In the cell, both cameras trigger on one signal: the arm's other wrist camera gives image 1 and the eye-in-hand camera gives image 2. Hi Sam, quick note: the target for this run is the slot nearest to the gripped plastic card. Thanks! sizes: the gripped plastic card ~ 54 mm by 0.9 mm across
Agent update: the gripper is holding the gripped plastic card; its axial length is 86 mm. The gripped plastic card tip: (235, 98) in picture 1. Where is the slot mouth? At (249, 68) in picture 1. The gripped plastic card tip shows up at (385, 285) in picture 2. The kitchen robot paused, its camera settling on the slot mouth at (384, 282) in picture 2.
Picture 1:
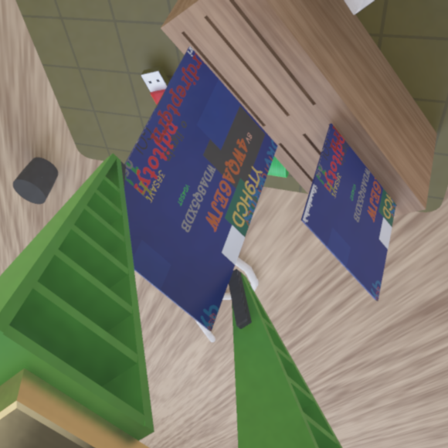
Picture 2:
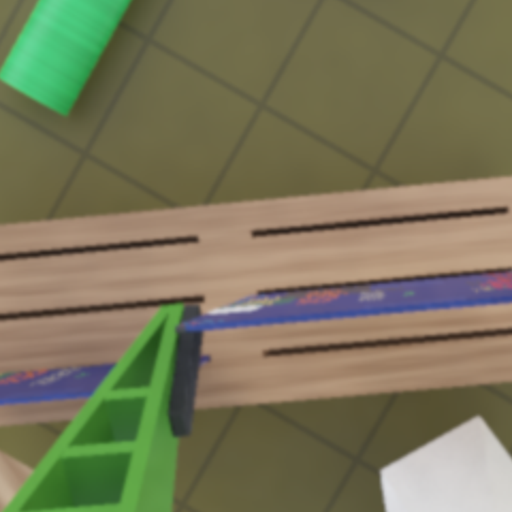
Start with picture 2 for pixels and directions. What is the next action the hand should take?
It's lined up and straight, so guide it straight in.
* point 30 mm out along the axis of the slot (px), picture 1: (226, 119)
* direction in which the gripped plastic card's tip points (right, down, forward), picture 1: [0.37, -0.78, 0.51]
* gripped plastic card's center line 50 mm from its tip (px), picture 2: (385, 297)
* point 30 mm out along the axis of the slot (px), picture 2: (385, 288)
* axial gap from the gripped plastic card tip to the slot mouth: 18.5 mm
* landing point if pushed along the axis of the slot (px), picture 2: (384, 282)
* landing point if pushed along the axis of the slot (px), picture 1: (249, 68)
